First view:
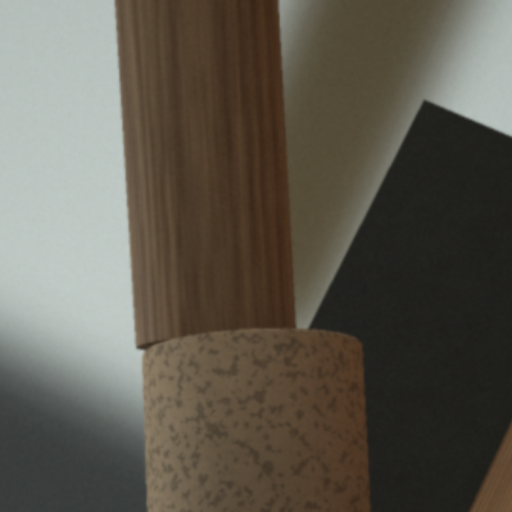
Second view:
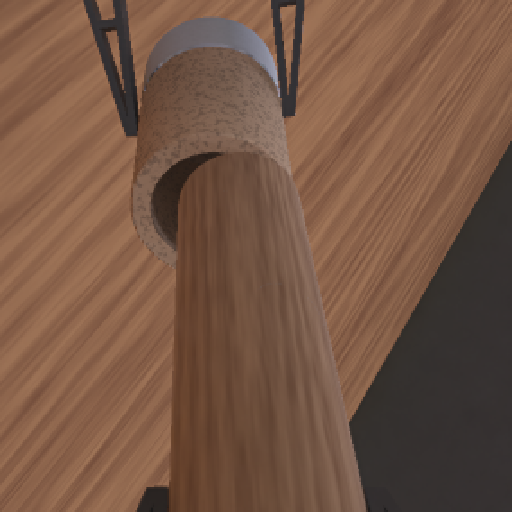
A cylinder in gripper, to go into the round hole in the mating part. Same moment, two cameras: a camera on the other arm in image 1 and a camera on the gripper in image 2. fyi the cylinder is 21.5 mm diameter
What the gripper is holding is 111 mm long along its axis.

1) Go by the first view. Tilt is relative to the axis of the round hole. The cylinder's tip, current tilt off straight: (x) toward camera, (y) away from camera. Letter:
y
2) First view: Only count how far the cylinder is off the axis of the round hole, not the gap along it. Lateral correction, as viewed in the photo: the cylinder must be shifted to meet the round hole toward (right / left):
Right
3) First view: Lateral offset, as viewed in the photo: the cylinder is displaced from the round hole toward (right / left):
Left
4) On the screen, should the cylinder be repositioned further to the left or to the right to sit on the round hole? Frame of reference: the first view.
It should be repositioned further to the right.
